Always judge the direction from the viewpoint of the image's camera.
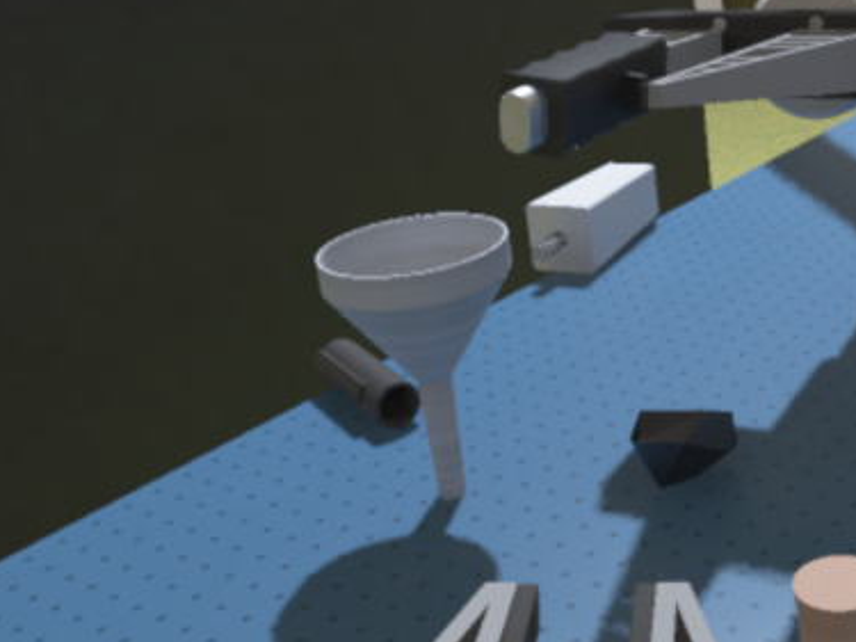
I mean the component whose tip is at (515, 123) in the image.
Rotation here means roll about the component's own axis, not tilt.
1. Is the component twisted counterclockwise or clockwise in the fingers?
Clockwise
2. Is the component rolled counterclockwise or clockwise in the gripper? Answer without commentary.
Clockwise
